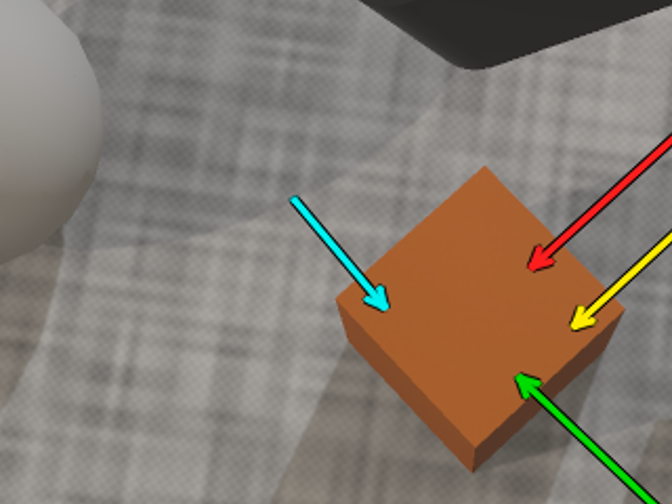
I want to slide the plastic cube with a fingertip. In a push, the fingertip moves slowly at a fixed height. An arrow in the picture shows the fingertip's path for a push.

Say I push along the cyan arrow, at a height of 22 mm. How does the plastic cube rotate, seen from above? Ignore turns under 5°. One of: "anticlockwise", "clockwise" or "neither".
anticlockwise
